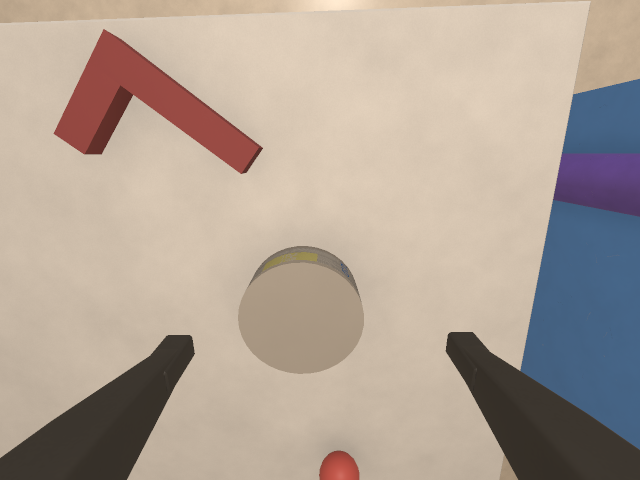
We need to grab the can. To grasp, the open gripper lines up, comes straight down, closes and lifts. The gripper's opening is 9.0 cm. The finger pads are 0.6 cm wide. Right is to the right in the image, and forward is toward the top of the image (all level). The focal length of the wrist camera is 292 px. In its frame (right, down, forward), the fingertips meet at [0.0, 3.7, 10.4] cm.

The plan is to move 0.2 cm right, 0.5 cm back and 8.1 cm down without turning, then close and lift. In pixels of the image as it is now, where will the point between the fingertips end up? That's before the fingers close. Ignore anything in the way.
[322, 269]

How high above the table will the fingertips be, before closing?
3.7 cm

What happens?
The fingers miss it, and close on air.

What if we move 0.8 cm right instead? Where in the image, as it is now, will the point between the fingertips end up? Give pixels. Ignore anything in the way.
[341, 343]

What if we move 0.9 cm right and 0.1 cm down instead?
[345, 341]

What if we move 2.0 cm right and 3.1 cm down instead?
[362, 301]

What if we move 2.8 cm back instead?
[320, 406]

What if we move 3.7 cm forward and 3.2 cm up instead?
[321, 289]

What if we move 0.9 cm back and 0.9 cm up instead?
[320, 384]

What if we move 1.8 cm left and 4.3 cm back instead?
[276, 436]

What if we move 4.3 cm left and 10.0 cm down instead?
[257, 253]
